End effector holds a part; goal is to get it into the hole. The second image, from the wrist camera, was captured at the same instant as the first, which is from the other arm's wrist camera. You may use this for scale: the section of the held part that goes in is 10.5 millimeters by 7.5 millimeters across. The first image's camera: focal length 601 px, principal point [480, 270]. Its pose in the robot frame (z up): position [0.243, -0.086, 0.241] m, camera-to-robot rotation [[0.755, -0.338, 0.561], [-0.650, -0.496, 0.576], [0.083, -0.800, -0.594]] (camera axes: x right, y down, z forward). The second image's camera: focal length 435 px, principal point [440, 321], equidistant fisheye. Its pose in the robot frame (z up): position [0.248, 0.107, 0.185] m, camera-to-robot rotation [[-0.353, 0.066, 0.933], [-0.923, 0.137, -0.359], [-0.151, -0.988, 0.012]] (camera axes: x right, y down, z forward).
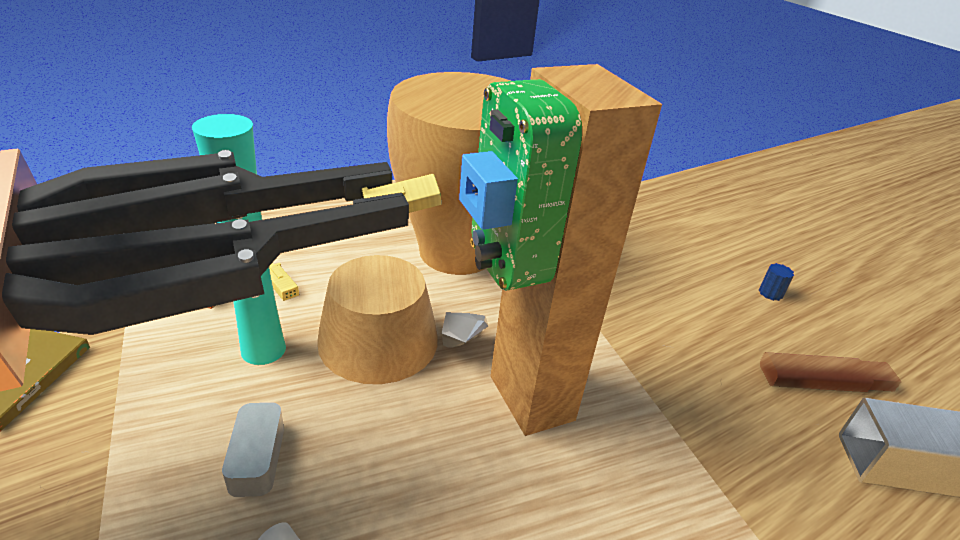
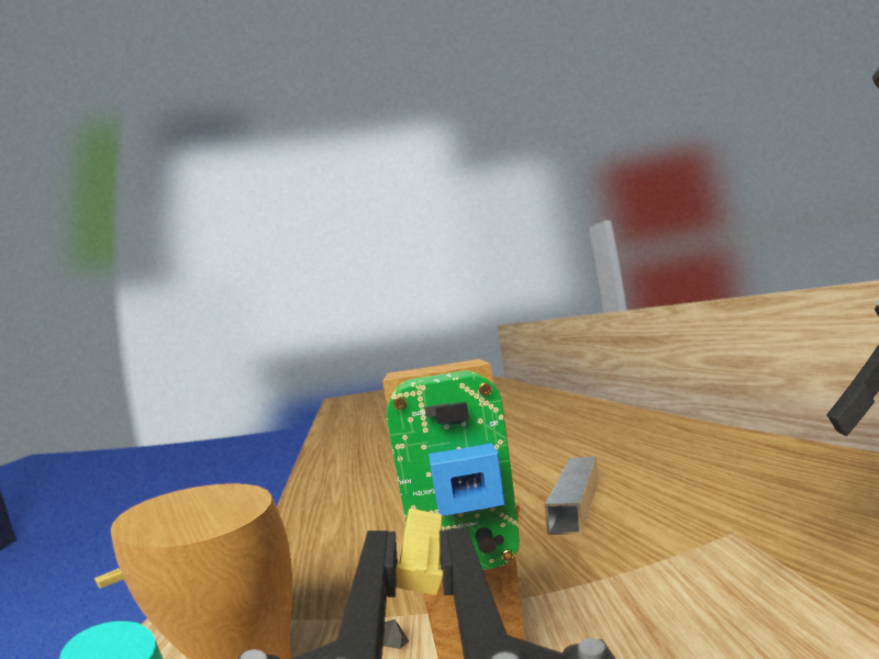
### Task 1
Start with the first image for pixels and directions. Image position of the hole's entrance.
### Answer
[471, 191]

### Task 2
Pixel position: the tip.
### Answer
[437, 189]

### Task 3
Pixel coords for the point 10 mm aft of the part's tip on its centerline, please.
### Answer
[412, 195]

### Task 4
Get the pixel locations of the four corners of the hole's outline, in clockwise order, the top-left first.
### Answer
[466, 175], [478, 189], [476, 208], [465, 194]

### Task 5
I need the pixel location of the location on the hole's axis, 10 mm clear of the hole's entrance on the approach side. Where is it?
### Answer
[446, 195]

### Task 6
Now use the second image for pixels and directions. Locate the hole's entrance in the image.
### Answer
[468, 485]

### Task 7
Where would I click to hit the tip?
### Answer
[423, 520]

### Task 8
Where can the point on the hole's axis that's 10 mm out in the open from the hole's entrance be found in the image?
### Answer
[472, 496]

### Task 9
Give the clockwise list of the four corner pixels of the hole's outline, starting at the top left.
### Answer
[450, 477], [483, 471], [486, 493], [453, 499]

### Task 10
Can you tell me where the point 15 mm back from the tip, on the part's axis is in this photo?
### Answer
[420, 550]

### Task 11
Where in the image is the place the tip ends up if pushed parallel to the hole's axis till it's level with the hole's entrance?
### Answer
[423, 511]

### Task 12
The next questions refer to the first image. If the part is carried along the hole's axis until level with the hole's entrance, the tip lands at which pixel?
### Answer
[454, 186]

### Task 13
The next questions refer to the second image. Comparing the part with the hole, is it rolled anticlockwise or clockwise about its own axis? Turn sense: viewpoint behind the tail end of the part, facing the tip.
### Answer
Clockwise

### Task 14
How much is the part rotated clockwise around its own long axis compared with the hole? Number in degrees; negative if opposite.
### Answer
21

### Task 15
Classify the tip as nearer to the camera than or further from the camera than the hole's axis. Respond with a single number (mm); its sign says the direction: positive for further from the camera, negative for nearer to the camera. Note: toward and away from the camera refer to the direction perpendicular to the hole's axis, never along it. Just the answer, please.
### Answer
6.2

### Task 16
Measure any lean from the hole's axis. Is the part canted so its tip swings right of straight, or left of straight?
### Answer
Right

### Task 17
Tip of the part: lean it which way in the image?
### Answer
Left

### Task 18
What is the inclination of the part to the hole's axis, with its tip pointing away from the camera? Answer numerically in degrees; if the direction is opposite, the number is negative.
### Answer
-12

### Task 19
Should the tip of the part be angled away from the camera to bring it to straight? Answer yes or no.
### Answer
yes

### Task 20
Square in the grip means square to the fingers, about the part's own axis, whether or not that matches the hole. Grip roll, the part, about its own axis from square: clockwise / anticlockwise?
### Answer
Clockwise

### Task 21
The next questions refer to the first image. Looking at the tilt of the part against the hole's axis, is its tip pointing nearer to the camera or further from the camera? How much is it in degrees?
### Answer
12° nearer

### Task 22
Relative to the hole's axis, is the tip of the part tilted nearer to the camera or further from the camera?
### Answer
Nearer

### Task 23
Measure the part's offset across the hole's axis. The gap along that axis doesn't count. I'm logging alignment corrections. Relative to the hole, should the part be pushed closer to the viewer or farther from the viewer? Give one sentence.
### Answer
It should be pushed closer to the viewer.

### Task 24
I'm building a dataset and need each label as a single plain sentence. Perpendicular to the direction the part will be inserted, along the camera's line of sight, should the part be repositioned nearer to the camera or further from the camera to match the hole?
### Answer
It should be repositioned nearer to the camera.
